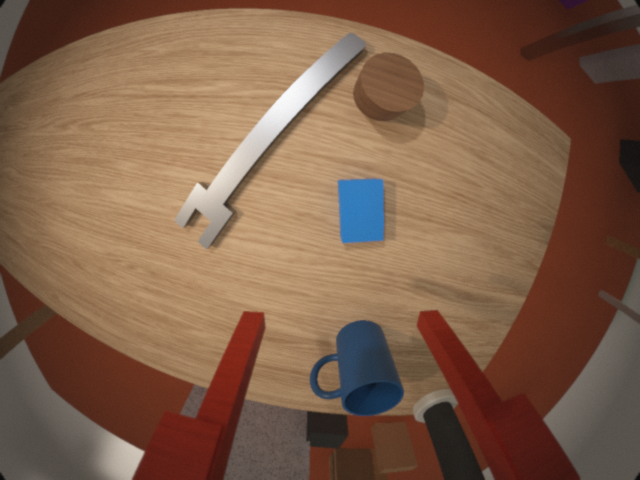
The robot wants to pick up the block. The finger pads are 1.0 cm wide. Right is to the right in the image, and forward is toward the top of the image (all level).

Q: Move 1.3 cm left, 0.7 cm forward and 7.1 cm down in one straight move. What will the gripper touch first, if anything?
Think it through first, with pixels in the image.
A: Path of the gripper's tip: (343, 321) to (319, 261)
Height above the table: 15.5 cm to 8.4 cm
Nothing is in the way.
Answer: Nothing
